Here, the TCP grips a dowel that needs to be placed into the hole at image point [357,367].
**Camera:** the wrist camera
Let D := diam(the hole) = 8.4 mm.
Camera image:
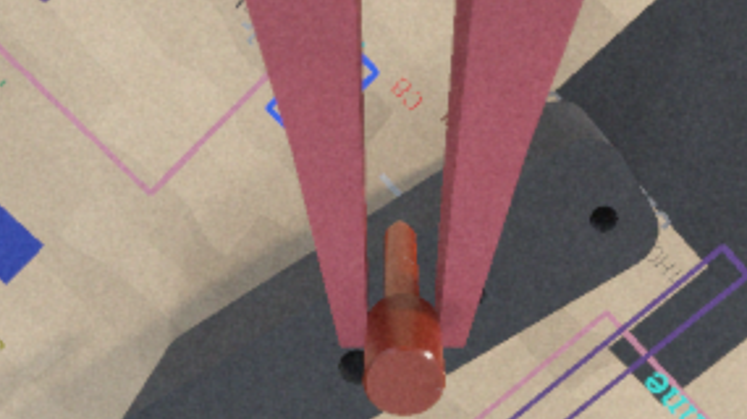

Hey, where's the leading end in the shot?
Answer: [399, 230]
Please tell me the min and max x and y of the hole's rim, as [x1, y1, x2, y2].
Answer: [338, 350, 375, 384]
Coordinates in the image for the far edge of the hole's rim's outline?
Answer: [354, 384]
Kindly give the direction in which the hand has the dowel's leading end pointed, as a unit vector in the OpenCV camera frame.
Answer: [0.00, -0.46, 0.89]
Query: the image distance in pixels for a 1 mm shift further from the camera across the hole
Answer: 4.1
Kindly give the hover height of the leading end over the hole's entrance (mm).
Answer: 7.5 mm
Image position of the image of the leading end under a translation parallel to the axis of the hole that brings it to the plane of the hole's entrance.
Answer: [400, 220]
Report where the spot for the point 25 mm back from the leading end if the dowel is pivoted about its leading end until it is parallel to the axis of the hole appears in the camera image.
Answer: [395, 266]
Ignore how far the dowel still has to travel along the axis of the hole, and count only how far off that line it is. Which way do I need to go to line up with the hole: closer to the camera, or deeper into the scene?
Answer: Deeper into the scene.
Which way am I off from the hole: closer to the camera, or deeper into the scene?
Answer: Closer to the camera.
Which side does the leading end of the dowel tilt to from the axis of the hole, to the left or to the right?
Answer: Left
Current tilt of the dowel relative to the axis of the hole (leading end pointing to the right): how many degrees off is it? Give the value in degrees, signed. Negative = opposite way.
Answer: -4
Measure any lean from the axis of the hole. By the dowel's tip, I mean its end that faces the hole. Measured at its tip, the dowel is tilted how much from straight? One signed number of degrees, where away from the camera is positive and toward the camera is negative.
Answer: -8°
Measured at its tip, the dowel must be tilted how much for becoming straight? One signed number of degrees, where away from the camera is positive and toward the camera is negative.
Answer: +8°
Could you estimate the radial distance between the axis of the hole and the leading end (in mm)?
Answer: 35.3 mm
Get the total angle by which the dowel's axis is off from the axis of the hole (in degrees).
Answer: 8°
